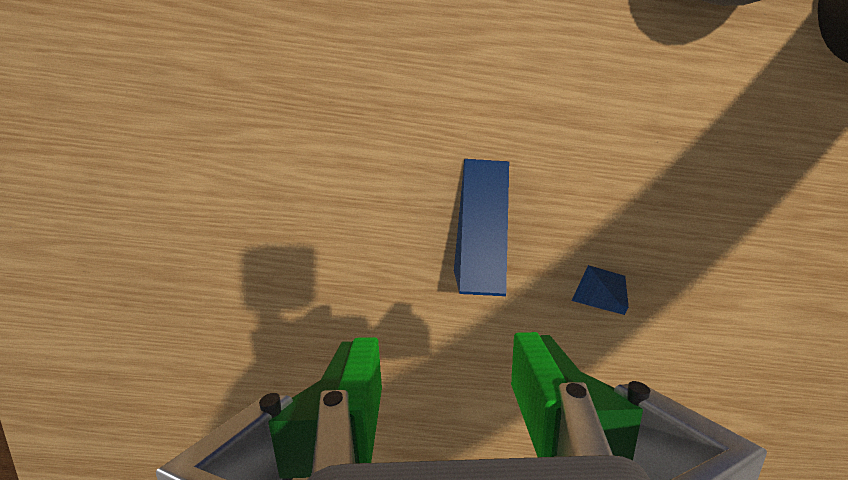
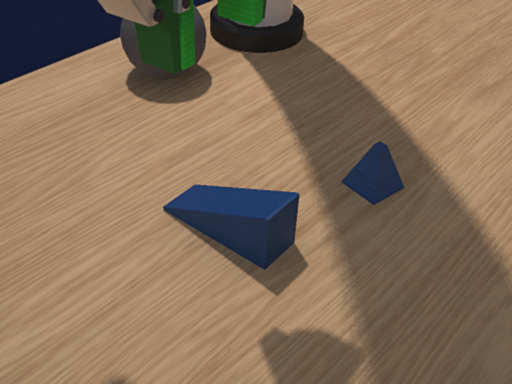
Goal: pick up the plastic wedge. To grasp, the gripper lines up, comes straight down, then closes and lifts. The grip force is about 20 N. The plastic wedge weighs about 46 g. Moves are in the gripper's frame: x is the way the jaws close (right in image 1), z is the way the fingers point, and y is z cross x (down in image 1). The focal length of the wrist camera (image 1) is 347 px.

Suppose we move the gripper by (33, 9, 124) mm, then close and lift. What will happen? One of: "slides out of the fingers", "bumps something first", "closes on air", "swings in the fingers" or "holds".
holds
